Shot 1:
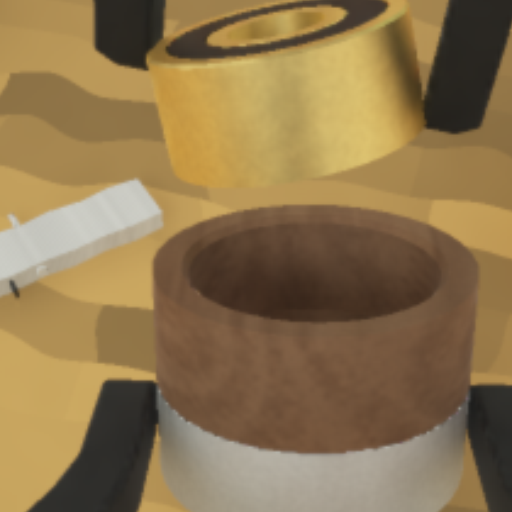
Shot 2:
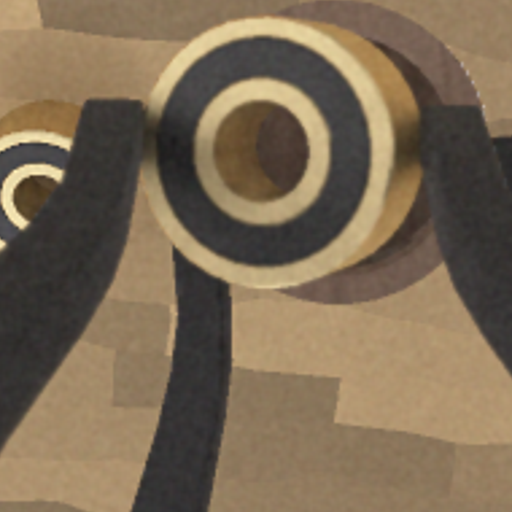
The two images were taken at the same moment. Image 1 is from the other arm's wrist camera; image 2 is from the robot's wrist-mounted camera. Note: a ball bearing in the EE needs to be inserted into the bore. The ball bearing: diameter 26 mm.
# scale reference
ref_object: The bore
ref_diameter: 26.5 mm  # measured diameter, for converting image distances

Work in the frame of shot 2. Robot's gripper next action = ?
Tilt the ball bearing's tail end 11° right, pivoting on its leading end. Shift the ball bearing 2.1 mm right and 1.1 mm down in the image. Then guide it straight in.
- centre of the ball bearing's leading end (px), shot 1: (298, 140)
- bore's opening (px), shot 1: (314, 263)
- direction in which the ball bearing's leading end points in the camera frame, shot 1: [0.20, 0.89, 0.42]
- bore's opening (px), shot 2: (334, 151)
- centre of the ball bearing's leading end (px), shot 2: (301, 146)
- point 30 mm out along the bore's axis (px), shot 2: (298, 167)
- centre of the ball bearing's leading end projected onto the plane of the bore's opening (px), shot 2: (316, 141)
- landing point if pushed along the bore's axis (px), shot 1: (296, 258)

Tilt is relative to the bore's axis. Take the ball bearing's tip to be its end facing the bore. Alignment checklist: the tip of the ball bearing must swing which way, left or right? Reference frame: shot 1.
left

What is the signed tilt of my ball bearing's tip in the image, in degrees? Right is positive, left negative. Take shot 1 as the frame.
11°
